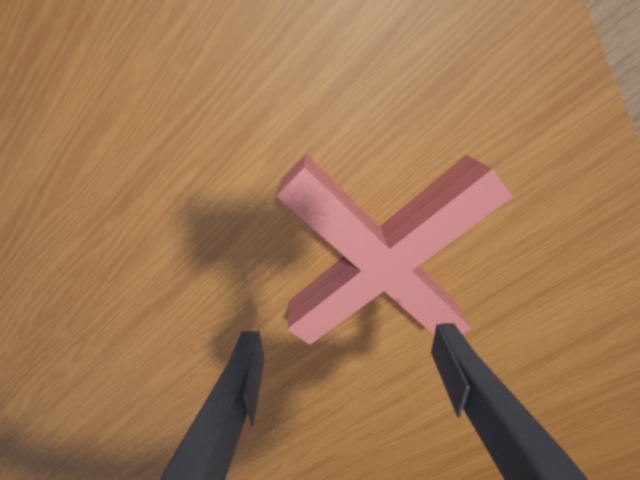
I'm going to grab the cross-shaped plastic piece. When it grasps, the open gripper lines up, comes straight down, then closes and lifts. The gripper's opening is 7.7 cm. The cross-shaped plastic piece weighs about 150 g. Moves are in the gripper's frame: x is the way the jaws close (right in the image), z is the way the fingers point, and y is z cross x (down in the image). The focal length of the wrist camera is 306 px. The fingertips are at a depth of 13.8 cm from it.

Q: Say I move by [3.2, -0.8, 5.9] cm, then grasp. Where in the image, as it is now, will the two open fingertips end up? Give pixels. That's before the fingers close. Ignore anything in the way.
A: [327, 256] and [454, 251]

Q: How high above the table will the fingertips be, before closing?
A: 1.8 cm

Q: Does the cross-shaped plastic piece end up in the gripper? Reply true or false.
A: true

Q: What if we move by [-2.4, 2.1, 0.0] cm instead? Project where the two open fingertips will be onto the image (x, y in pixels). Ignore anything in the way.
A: [219, 377] and [378, 371]

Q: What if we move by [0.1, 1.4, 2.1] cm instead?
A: [273, 333] and [418, 327]
